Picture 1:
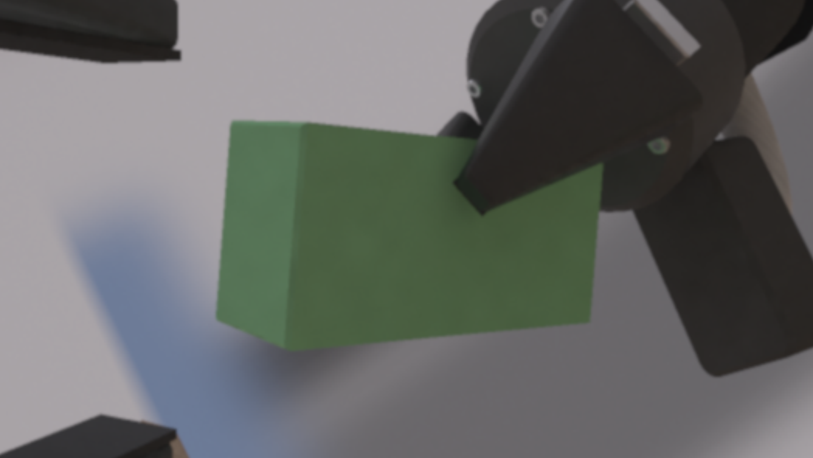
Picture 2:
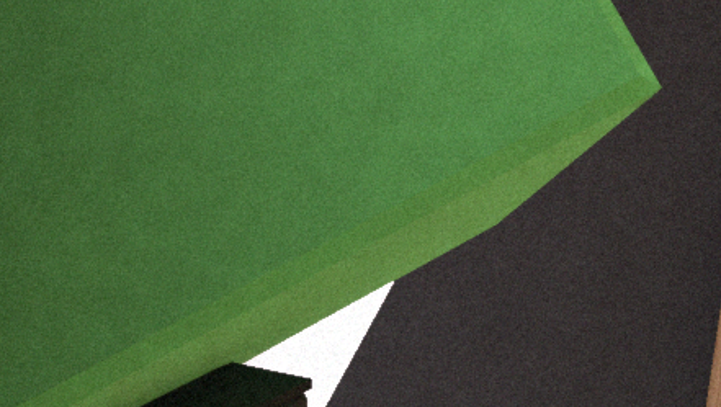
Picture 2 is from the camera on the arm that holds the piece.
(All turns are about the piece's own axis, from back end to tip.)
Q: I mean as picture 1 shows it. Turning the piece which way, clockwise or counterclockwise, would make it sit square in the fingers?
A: Counterclockwise
